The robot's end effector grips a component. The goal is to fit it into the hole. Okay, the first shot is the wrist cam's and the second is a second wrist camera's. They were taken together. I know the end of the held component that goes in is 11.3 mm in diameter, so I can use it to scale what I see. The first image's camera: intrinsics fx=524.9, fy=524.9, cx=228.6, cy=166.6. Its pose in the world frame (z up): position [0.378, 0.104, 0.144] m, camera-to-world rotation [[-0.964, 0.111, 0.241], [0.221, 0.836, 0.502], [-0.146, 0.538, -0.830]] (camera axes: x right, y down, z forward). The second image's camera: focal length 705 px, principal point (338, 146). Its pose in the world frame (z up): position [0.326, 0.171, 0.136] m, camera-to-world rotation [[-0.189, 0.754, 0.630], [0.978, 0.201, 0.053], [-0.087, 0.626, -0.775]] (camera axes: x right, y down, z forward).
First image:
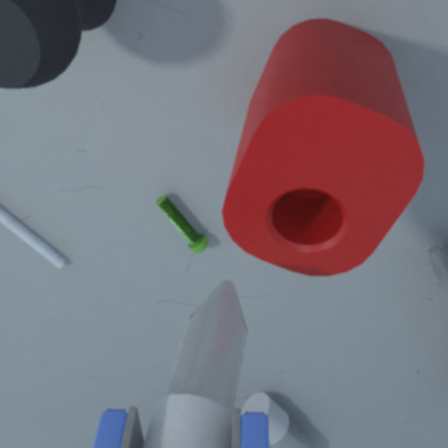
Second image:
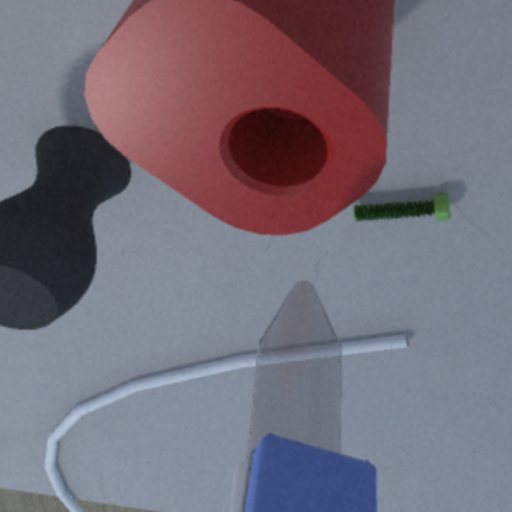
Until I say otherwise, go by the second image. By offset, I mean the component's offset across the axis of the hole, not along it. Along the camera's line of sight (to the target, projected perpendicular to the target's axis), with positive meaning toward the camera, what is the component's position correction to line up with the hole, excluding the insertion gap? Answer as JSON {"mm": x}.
{"mm": 16.6}

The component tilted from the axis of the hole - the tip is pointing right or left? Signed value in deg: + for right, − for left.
-5

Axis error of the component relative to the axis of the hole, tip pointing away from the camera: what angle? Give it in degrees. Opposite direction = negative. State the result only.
-4
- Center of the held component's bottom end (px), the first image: (227, 284)
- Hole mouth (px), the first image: (306, 221)
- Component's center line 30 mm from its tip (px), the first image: (191, 438)
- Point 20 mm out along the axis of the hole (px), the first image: (304, 297)
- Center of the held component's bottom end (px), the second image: (303, 286)
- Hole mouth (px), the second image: (276, 153)
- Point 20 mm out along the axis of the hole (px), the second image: (250, 262)
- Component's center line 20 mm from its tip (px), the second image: (295, 420)
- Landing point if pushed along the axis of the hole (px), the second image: (310, 243)
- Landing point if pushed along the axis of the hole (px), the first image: (233, 256)
